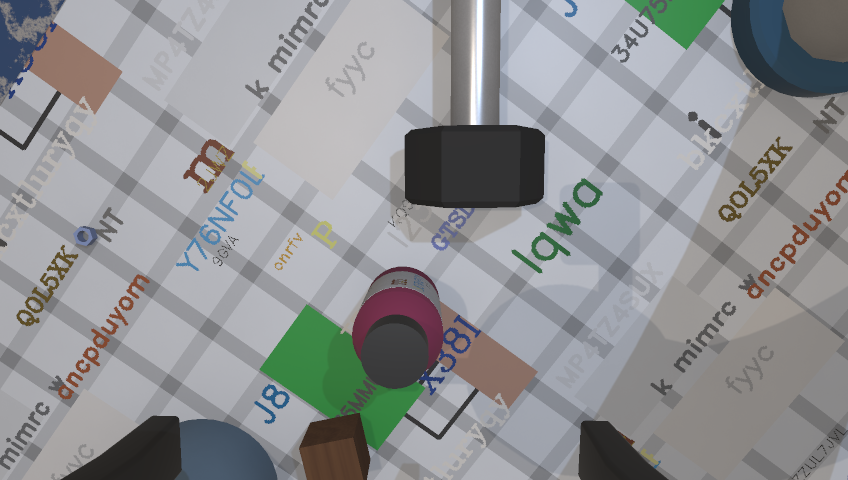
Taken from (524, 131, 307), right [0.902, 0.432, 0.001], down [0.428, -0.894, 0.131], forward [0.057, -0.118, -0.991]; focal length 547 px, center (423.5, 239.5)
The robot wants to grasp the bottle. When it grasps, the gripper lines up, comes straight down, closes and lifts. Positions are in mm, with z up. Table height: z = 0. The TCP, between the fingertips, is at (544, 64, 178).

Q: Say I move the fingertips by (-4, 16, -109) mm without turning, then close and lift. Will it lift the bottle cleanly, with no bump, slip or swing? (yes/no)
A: no

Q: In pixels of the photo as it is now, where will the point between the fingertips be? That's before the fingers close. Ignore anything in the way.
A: (406, 288)

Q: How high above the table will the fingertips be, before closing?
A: 68 mm
